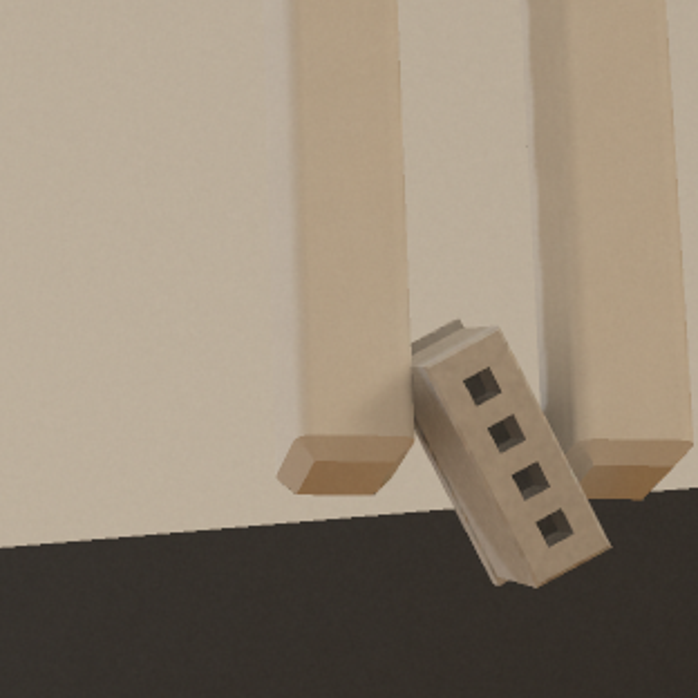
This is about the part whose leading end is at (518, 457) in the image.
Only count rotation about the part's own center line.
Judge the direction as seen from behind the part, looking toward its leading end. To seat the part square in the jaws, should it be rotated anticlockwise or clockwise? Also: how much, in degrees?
29° anticlockwise

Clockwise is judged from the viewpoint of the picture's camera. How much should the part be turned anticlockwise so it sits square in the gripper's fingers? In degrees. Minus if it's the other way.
-29

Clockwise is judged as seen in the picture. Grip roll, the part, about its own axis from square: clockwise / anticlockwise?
Anticlockwise
